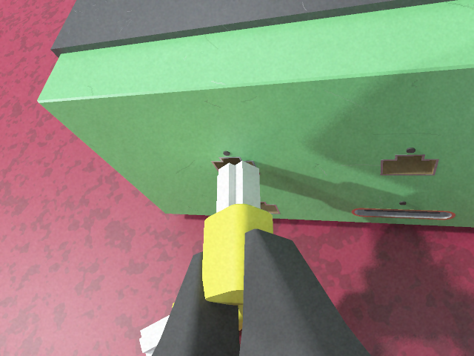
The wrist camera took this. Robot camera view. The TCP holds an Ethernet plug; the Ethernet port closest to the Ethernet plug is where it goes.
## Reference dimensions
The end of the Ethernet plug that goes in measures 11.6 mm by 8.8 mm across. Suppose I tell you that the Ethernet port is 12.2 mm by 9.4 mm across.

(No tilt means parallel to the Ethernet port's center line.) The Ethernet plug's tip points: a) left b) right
a

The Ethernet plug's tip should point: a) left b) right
b

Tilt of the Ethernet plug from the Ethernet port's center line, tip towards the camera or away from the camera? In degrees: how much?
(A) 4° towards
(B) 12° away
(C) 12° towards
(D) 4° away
D

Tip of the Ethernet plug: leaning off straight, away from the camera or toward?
Away

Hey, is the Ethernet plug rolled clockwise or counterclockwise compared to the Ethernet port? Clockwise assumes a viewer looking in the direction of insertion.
Counterclockwise
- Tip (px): (237, 171)
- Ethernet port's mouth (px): (235, 167)
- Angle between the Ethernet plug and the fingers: 0°
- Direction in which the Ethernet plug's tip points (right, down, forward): [0.00, -0.87, 0.50]
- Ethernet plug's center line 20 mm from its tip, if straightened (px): (225, 234)
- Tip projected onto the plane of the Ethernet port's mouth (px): (238, 168)
